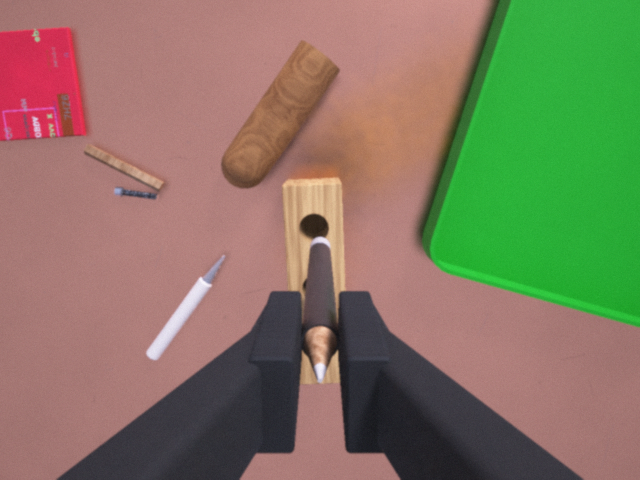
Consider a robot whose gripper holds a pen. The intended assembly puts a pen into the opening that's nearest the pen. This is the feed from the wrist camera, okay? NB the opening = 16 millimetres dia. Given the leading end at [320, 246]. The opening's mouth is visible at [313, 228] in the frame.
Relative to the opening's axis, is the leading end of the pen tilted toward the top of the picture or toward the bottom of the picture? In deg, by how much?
0°
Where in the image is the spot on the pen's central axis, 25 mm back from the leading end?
[320, 259]
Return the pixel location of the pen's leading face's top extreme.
[320, 238]
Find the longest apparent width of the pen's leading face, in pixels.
16
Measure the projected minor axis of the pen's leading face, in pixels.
15
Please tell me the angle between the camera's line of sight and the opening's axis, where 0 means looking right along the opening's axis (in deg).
10
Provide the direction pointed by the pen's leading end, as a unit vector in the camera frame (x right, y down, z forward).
[0.00, -0.19, 0.98]
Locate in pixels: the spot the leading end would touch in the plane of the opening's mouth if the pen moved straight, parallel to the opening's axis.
[320, 230]
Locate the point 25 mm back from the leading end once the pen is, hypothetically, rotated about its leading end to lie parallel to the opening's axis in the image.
[320, 259]
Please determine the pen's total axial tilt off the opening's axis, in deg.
0
